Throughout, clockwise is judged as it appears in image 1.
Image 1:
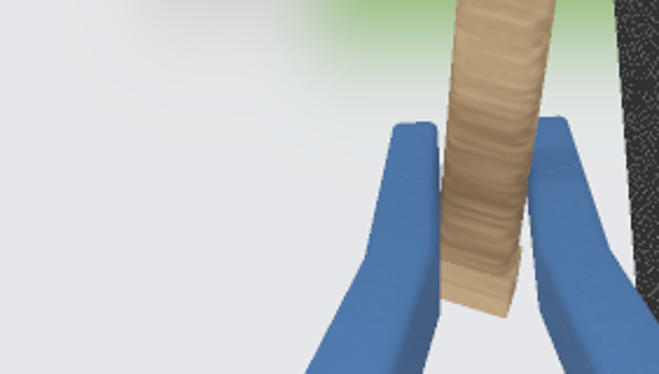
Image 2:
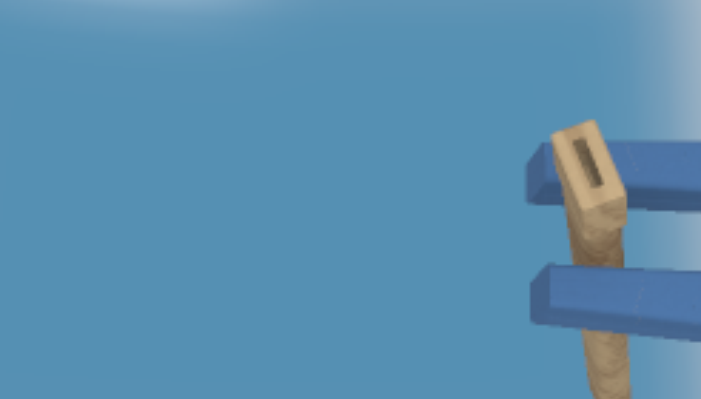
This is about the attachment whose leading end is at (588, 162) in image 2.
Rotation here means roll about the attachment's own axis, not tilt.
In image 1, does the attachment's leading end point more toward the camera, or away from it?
away

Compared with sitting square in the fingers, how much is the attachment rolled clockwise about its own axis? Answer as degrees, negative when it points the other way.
18

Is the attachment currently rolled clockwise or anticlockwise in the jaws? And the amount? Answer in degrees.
clockwise, 18°
